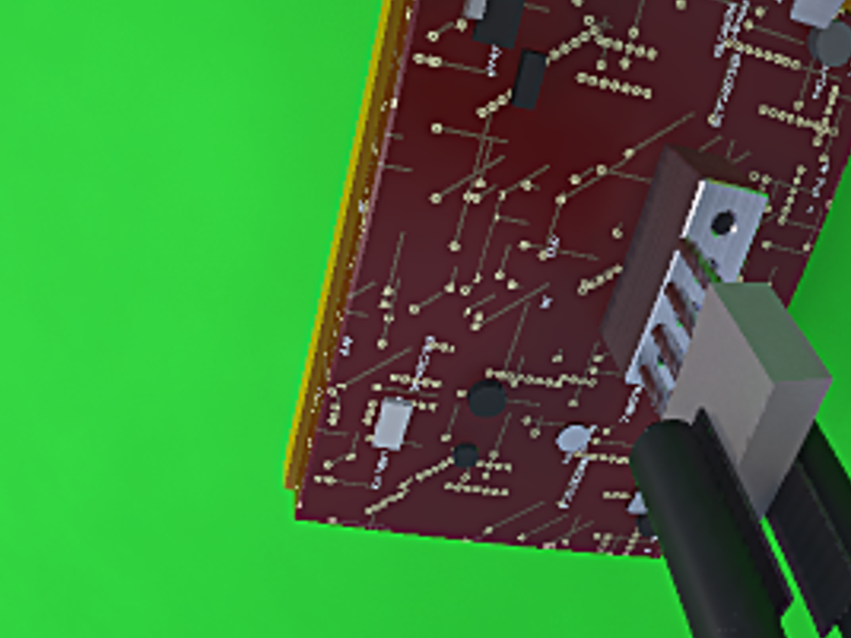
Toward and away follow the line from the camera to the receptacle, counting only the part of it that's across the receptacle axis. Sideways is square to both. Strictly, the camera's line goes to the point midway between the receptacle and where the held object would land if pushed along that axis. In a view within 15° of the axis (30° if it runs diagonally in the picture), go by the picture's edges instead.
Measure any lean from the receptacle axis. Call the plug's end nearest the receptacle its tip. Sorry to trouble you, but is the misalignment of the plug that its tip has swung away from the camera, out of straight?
No
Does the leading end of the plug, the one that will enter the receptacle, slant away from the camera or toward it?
toward
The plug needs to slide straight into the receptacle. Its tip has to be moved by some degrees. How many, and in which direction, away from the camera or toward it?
7.4 degrees, away from the camera.
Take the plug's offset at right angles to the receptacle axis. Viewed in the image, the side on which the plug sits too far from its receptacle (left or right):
Left
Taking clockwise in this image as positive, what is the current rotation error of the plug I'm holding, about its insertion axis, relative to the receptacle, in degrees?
-9.5°
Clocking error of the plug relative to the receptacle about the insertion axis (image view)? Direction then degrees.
CCW 9.5 deg
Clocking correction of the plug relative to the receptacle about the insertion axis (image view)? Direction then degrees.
CW 9.5 deg
